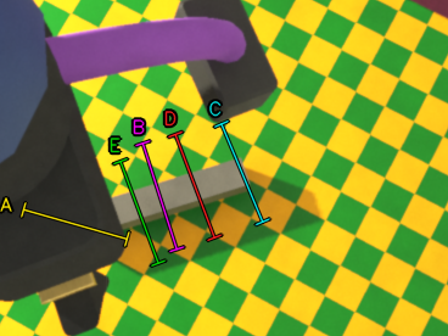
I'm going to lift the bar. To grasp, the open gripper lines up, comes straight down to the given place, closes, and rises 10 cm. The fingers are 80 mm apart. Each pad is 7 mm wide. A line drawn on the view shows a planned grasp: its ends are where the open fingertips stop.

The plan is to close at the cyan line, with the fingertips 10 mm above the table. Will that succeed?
Yes.
